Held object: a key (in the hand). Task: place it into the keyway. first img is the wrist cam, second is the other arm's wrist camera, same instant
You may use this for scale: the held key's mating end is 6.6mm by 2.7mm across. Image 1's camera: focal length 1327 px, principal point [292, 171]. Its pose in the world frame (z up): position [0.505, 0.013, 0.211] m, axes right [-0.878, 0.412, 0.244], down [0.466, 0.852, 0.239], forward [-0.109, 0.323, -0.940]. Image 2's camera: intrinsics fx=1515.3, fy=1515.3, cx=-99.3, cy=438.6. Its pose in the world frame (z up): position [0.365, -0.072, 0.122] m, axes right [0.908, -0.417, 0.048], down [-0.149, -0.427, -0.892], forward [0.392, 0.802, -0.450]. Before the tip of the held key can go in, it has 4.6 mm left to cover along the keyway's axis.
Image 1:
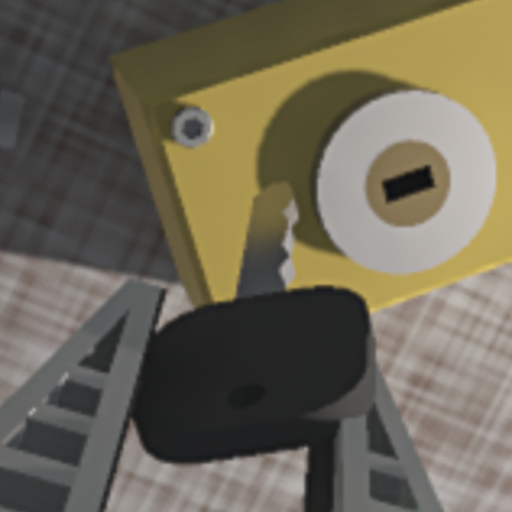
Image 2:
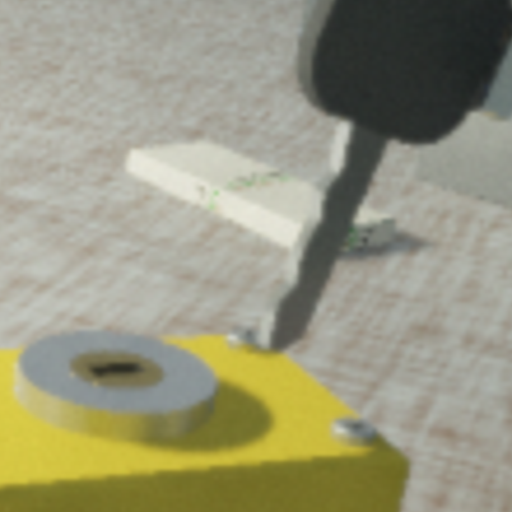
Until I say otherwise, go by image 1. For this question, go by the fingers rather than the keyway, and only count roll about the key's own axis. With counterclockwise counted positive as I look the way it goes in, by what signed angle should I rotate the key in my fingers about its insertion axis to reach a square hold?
-31°
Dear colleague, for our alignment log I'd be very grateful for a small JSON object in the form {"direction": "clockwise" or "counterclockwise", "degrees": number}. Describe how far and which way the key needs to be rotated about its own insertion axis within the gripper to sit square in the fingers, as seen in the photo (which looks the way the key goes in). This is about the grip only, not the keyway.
{"direction": "clockwise", "degrees": 31}
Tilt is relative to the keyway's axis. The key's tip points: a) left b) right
b
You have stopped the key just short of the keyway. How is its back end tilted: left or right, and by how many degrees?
Left, 17°
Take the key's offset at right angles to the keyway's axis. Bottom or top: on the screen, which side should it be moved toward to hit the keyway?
bottom
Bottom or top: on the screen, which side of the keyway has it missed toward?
top
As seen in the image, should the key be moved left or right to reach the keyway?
Right
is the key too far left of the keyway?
yes
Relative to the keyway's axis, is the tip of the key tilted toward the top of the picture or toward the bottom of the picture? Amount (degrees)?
Up, 11°
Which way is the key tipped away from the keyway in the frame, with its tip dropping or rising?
rising
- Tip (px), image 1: [282, 191]
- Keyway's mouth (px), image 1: [408, 184]
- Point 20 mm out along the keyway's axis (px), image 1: [460, 223]
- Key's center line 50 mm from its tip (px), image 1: [249, 413]
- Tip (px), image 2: [268, 348]
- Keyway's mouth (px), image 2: [116, 369]
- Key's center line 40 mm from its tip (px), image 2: [397, 51]
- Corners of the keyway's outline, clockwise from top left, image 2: [85, 366], [137, 362], [147, 373], [95, 376]
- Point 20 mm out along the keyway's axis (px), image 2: [134, 225]
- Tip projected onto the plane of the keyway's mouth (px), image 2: [263, 380]
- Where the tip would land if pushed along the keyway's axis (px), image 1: [274, 183]
